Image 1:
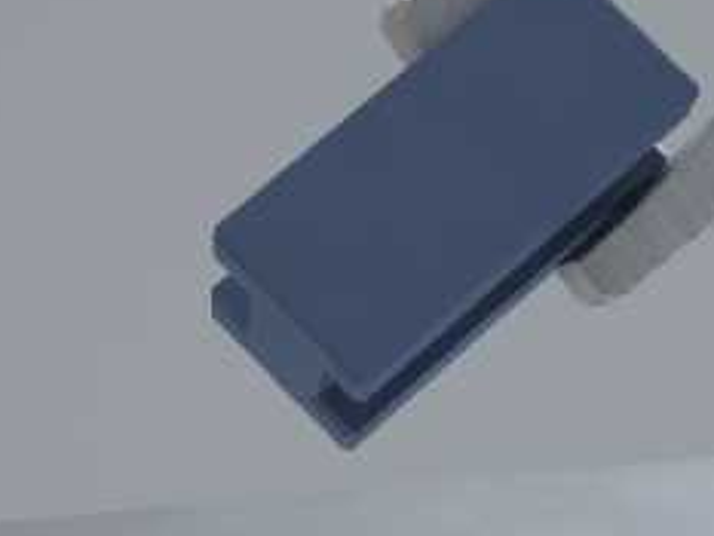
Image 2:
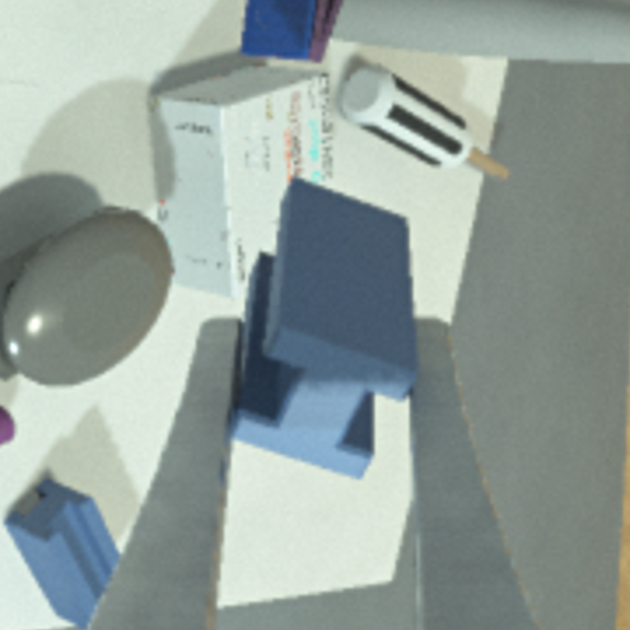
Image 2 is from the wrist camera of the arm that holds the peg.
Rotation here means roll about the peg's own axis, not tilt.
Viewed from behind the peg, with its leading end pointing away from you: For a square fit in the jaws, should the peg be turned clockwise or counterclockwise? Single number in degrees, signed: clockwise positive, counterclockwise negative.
-23
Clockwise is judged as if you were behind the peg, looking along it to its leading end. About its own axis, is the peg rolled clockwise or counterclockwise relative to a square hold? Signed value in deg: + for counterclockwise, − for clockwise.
-23
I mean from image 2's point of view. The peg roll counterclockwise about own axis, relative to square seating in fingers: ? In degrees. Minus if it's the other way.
-23
